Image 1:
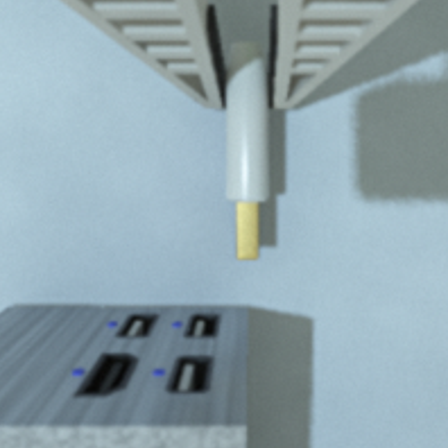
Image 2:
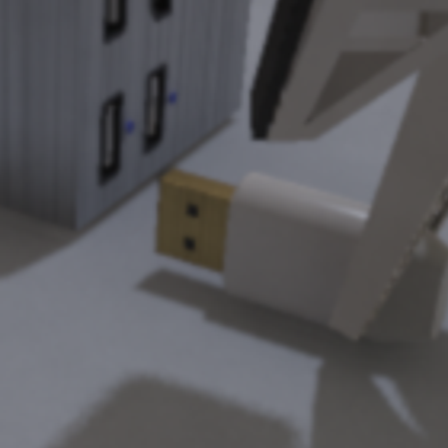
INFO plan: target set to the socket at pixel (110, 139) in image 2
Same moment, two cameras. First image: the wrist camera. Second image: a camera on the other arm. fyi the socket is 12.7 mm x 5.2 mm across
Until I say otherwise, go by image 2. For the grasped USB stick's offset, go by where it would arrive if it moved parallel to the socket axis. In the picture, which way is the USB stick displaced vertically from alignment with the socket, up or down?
Down
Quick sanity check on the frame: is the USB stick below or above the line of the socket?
Below
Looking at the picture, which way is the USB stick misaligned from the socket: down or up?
Down
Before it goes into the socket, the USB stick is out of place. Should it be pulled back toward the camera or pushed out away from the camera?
Pushed out
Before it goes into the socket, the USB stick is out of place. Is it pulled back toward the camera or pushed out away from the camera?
Pulled back
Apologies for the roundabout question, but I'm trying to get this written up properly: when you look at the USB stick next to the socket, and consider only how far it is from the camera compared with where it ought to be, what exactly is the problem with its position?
It's too close to the camera
